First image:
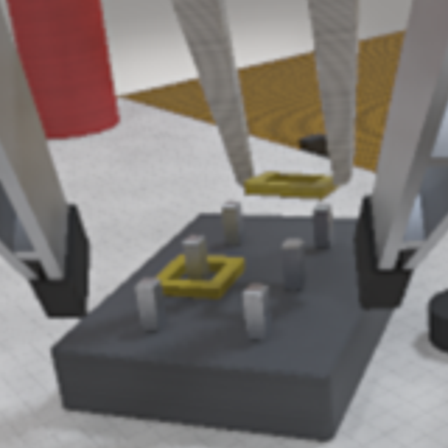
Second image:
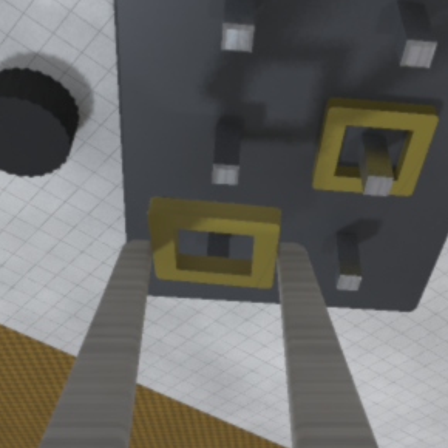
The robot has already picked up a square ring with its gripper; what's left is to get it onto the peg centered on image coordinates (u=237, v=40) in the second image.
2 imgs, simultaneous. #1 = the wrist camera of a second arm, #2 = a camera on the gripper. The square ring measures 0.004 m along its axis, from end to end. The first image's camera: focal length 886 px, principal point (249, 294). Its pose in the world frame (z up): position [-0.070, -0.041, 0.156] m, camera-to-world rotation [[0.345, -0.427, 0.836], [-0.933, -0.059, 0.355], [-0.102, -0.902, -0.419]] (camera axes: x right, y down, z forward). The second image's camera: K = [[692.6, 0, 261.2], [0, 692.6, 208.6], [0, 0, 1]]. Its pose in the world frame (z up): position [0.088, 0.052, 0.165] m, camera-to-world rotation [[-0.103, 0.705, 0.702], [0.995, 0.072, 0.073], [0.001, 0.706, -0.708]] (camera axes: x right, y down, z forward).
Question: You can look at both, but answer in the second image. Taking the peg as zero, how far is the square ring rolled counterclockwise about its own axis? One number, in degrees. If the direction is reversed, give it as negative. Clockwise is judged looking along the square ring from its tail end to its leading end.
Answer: 3

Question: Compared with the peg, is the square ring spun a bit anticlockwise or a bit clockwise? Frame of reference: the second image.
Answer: anticlockwise

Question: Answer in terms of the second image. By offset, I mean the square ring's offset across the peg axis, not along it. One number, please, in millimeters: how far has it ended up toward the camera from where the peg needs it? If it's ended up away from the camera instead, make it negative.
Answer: -40 mm

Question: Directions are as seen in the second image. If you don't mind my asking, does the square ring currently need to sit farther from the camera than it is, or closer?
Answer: closer

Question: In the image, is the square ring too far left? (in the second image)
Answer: Yes

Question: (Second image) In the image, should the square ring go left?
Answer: No

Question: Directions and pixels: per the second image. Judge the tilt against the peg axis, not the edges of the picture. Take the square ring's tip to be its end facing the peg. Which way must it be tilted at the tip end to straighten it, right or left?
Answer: left

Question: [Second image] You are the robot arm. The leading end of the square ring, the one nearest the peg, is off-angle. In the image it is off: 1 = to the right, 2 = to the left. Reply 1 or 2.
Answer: 1

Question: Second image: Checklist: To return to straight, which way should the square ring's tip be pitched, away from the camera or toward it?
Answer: The tip should be pitched 10° away from the camera.

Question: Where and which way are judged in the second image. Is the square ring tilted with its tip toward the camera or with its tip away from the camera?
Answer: It's tilted 10° with its tip toward the camera.
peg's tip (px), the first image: (255, 287)
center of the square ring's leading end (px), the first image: (293, 191)
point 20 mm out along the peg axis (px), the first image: (248, 228)
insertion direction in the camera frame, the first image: [0.10, 0.90, 0.42]
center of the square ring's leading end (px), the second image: (215, 236)
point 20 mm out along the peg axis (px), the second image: (234, 98)
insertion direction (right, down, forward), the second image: [0.00, -0.71, 0.71]
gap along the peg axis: 1.8 cm
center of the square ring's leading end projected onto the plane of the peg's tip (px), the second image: (219, 182)
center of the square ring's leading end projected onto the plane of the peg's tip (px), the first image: (297, 240)

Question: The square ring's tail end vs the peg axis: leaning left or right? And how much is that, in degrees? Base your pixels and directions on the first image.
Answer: right, 7°

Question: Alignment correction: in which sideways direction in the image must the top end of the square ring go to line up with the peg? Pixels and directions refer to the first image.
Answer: Left

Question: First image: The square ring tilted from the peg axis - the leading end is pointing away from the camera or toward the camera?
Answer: toward

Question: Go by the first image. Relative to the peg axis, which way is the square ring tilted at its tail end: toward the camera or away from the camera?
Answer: away
